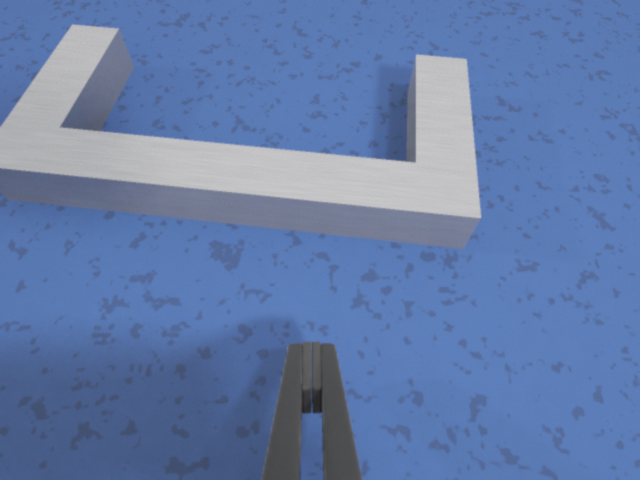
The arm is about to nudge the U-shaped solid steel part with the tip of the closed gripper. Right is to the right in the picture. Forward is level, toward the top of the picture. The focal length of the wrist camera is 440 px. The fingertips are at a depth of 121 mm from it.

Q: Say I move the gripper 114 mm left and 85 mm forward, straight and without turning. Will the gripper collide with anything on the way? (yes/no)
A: yes

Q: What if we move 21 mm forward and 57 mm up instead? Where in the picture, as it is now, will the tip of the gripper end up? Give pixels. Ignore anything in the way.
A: (312, 153)

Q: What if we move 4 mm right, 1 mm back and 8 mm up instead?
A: (327, 345)

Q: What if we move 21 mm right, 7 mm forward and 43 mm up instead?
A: (414, 252)
